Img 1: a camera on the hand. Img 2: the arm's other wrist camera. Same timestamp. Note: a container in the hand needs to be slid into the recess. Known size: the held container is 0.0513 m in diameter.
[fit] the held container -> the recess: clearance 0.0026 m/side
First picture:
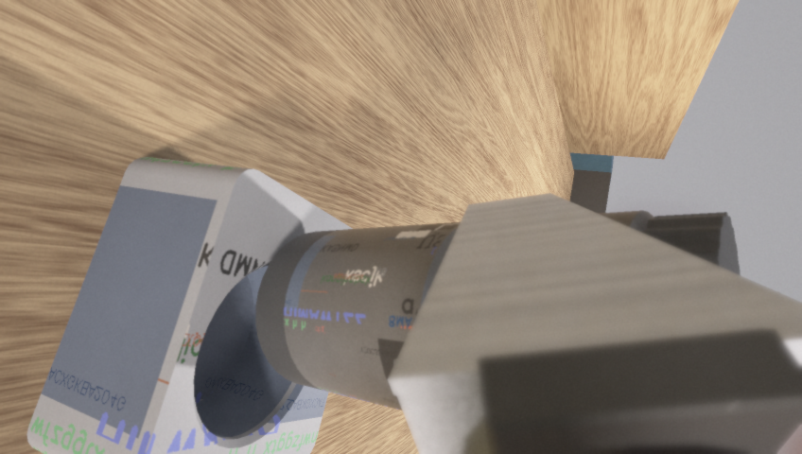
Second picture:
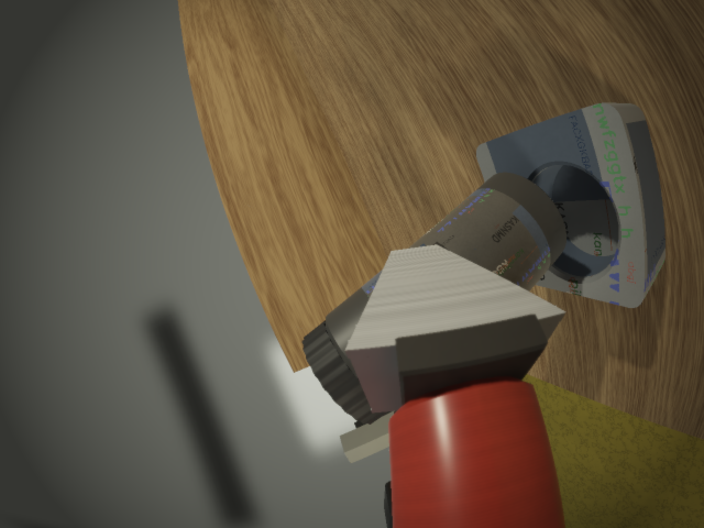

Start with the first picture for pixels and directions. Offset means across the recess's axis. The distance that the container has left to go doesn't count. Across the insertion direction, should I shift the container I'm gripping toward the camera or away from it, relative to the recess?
I should shift it toward the camera.
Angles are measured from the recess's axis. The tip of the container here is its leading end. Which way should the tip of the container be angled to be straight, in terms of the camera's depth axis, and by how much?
Toward the camera, 18°
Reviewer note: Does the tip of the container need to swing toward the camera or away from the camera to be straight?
The tip needs to swing 18° toward the camera.
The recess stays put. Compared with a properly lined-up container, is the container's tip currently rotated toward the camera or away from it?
The tip is rotated 18° away from the camera.
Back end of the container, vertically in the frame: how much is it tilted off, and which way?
5°, up
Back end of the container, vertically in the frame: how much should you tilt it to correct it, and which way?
5°, down
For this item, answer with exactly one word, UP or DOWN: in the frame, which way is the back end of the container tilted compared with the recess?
UP
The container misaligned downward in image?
No
